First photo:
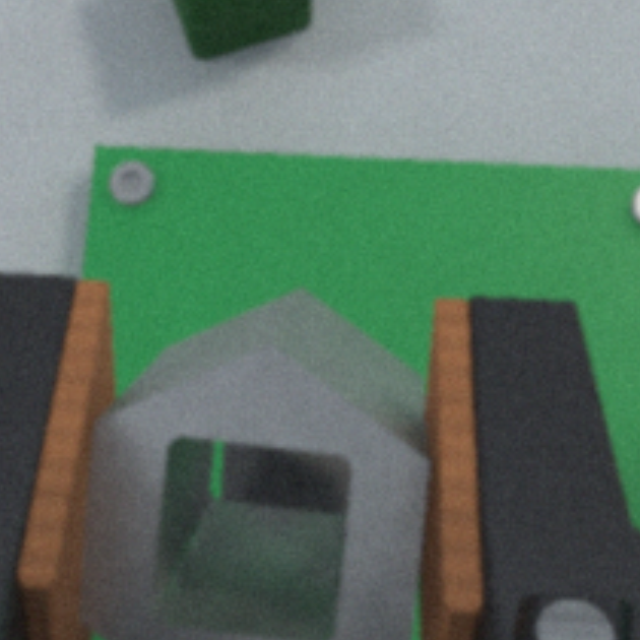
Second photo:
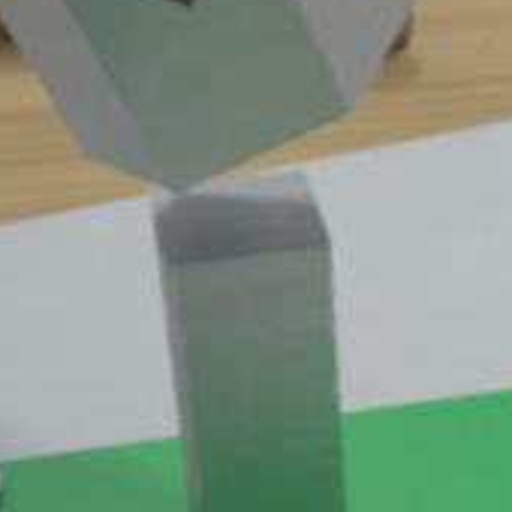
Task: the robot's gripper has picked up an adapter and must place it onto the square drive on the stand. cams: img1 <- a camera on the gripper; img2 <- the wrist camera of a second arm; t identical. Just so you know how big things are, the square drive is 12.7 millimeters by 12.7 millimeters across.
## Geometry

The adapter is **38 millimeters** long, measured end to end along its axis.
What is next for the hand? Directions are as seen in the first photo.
Swing the adapter's back end 4 degrees right and 21 degrees up in the image, pivoting on its bottom. Turn it 4 degrees counterclockwise, as seen from its back end. Shift the adapter 1.8 mm down in the image. Then slide it straight on.
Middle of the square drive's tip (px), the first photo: (286, 475)
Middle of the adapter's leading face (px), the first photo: (287, 435)
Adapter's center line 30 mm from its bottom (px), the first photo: (260, 512)
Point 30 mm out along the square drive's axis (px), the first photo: (283, 413)
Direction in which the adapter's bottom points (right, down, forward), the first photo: [0.08, 0.06, 1.00]
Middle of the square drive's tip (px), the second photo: (238, 216)
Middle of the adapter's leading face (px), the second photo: (250, 84)
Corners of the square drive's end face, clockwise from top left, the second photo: (148, 188), (304, 169), (333, 246), (166, 267)
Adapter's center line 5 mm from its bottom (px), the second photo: (220, 26)
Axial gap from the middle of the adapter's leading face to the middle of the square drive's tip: 10.8 mm
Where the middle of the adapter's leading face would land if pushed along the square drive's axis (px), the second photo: (261, 213)
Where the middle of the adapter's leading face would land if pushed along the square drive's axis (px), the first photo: (288, 456)
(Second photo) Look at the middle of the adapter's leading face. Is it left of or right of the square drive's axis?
Right
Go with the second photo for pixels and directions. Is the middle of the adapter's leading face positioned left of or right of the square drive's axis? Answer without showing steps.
Right
